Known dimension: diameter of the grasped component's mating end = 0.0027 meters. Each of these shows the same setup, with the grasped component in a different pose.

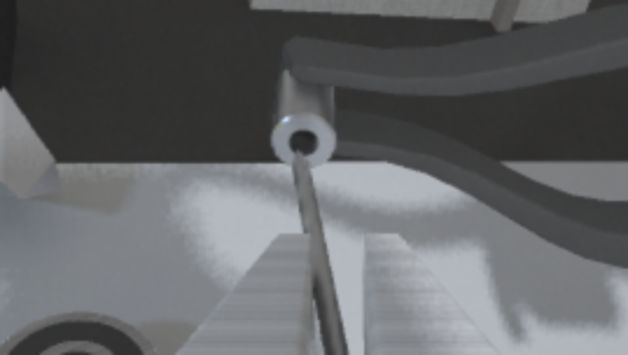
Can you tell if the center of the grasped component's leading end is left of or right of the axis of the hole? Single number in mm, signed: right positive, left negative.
-0.9

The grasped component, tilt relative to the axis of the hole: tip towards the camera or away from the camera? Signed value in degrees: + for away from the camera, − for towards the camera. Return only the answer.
0

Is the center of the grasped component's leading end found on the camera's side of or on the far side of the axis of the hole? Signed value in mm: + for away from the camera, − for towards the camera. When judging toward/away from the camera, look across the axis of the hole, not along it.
-0.9
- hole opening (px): (303, 142)
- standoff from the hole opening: 4.1 mm

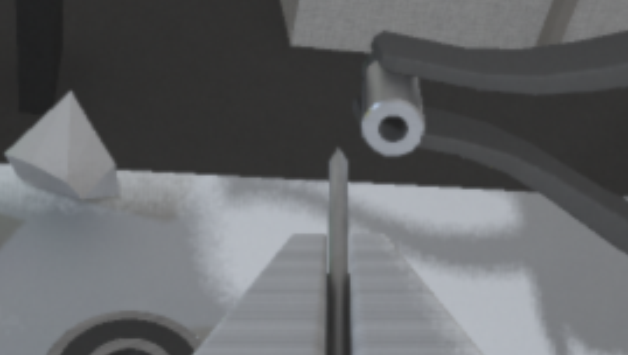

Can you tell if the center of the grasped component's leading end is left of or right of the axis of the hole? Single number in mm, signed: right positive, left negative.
-8.4

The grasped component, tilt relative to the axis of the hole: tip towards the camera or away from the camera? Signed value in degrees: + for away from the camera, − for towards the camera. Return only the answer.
-3

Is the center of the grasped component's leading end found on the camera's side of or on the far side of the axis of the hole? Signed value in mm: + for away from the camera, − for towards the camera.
-0.4
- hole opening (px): (393, 128)
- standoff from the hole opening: 8.0 mm

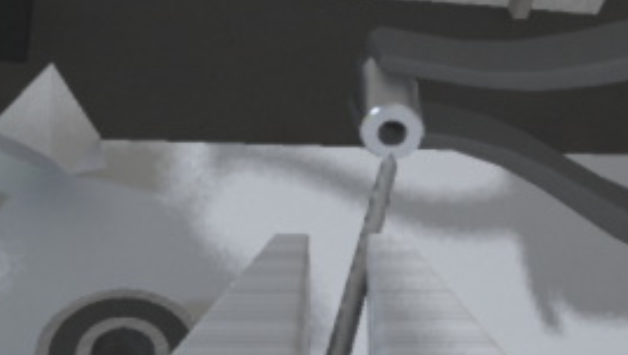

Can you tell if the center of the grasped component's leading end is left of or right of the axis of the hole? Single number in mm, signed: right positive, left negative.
-0.3

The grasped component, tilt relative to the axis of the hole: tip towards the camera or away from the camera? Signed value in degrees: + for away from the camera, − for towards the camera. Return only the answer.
+3
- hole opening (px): (392, 133)
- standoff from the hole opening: 6.3 mm

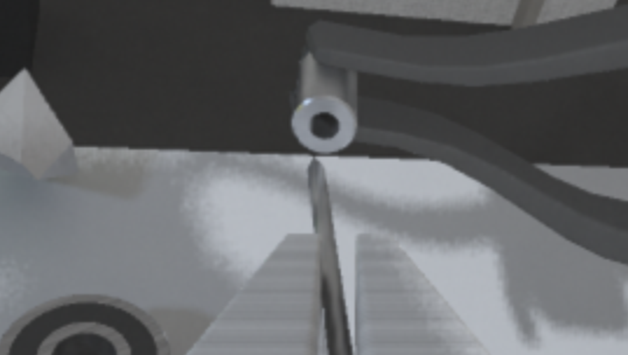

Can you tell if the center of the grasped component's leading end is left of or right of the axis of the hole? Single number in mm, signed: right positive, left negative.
-1.2

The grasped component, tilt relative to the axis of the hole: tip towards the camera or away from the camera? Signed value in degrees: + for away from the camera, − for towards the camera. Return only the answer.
+3

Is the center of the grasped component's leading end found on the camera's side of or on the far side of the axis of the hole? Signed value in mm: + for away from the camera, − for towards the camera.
+3.1
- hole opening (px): (324, 125)
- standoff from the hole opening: 4.6 mm

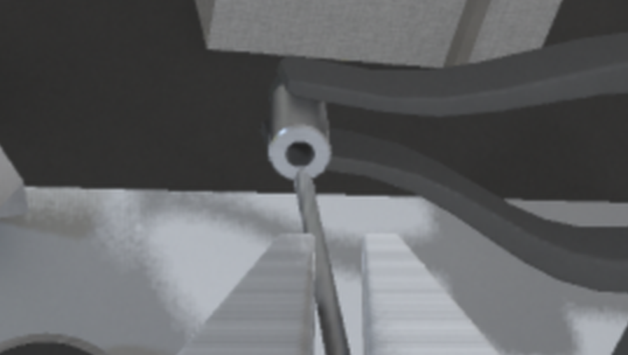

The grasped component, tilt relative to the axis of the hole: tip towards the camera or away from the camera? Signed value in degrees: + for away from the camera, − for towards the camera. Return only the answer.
+3

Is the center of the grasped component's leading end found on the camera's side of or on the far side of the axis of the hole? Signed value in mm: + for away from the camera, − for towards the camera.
-1.3
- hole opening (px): (300, 154)
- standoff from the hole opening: 7.4 mm

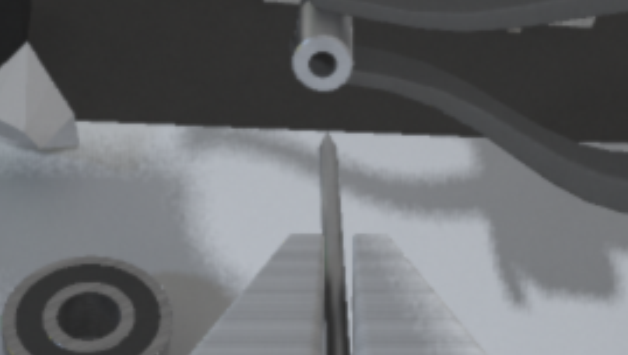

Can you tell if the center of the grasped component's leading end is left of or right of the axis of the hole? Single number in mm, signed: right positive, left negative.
+1.0

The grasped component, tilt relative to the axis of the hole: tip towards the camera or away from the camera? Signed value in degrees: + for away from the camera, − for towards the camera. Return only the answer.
-5

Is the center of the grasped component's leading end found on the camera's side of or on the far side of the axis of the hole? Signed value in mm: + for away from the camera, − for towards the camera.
+3.1
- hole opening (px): (322, 64)
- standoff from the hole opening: 17.7 mm

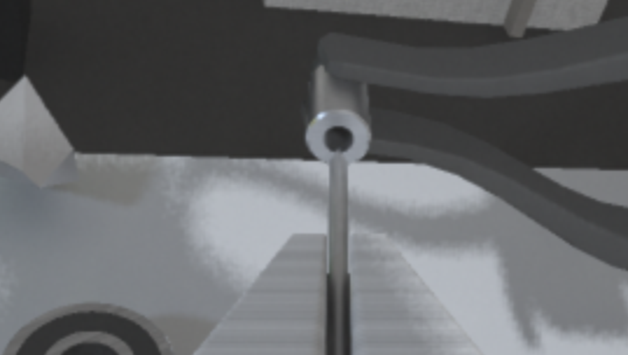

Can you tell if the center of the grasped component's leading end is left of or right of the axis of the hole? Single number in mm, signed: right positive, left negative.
0.0

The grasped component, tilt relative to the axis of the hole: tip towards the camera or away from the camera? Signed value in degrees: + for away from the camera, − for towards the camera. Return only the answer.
0

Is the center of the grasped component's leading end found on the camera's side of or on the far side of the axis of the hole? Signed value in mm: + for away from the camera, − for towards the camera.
0.0
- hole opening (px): (338, 139)
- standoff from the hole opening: 3.2 mm

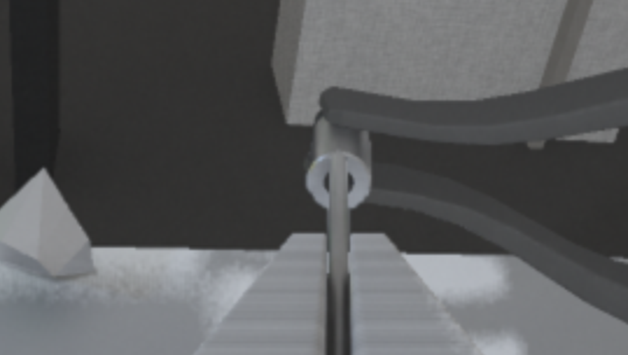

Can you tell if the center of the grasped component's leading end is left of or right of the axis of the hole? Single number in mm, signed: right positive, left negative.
-0.3

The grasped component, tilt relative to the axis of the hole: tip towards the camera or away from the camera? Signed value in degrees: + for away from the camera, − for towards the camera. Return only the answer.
-8

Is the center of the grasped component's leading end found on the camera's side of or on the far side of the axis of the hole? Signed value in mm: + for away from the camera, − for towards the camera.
-5.8
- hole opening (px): (338, 182)
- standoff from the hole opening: 0.8 mm
